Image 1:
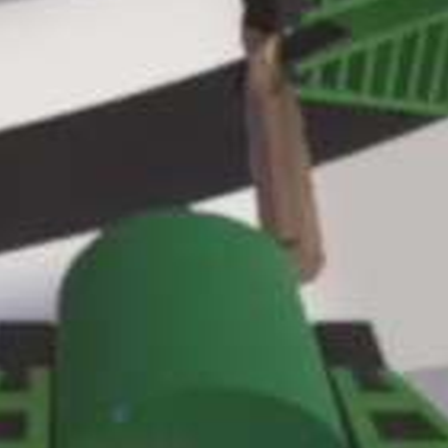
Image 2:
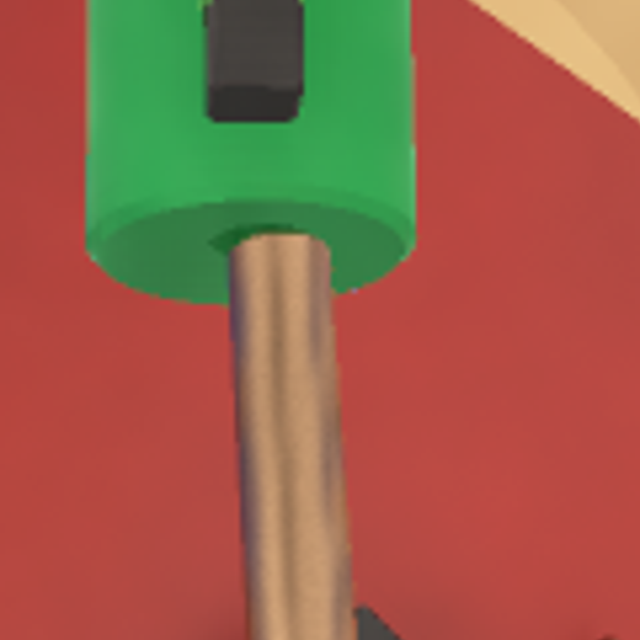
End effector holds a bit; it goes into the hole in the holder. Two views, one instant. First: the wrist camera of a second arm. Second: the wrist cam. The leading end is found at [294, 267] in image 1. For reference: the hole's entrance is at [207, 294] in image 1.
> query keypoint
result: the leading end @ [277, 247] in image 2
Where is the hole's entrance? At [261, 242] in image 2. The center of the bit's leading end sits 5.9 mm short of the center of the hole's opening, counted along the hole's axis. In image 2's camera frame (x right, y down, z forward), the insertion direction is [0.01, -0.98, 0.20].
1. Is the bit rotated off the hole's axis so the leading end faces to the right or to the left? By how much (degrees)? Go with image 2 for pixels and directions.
3° left
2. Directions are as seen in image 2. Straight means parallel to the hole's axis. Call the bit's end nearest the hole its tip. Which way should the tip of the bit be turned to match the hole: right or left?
Right
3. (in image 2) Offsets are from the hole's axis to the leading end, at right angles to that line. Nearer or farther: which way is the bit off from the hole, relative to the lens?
Nearer
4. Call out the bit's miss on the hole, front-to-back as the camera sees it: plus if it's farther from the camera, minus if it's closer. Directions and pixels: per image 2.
-14.5 mm
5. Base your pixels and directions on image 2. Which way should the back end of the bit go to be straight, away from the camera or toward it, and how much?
Away from the camera, 6 degrees.
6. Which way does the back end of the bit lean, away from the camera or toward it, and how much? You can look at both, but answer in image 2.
Toward the camera, 6 degrees.
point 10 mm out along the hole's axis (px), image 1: [199, 252]
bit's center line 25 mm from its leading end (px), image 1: [281, 172]
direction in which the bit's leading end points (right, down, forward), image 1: [-0.10, 0.51, -0.86]
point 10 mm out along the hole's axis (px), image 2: [262, 329]
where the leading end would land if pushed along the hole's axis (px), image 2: [276, 192]
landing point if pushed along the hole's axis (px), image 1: [301, 293]
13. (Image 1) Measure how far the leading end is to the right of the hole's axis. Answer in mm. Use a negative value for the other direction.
14.2
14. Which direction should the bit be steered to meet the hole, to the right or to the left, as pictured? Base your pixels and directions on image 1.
It should be steered to the left.
